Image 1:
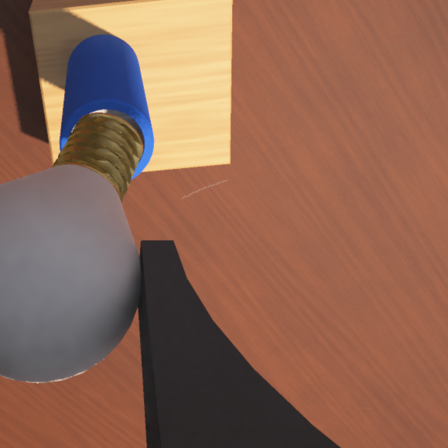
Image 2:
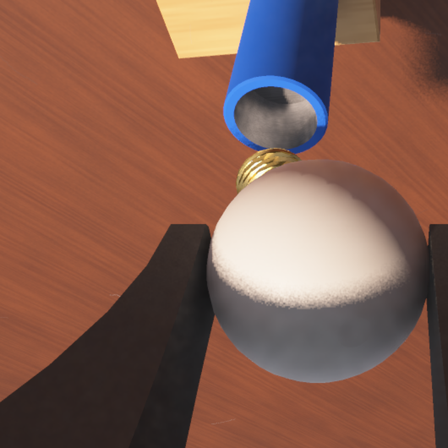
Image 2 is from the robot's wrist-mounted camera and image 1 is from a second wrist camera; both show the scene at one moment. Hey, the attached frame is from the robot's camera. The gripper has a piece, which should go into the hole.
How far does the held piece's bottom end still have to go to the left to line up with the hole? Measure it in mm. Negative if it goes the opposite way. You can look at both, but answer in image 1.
0.5
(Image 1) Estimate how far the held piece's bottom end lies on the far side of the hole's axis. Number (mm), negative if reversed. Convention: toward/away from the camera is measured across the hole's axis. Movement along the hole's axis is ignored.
-5.2
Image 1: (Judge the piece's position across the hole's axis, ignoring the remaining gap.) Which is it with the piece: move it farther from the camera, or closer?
Move it farther from the camera, 5.2 mm.
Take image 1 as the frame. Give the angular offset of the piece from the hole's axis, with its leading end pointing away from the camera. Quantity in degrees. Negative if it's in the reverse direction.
-20
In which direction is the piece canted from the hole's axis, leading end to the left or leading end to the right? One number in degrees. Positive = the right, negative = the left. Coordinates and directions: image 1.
22
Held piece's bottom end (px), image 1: (109, 138)
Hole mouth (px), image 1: (106, 145)
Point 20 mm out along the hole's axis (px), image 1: (109, 202)
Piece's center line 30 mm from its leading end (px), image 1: (33, 291)
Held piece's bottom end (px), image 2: (272, 181)
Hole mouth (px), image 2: (275, 119)
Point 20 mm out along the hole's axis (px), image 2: (260, 212)
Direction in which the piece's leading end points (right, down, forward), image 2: [-0.35, -0.42, 0.84]
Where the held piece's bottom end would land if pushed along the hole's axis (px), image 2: (278, 143)
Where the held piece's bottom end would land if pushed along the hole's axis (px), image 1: (108, 117)
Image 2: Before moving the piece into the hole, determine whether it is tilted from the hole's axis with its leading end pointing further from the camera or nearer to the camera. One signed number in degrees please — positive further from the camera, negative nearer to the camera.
25
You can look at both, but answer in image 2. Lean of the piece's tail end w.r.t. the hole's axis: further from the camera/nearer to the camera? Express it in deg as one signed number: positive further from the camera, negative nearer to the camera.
-25
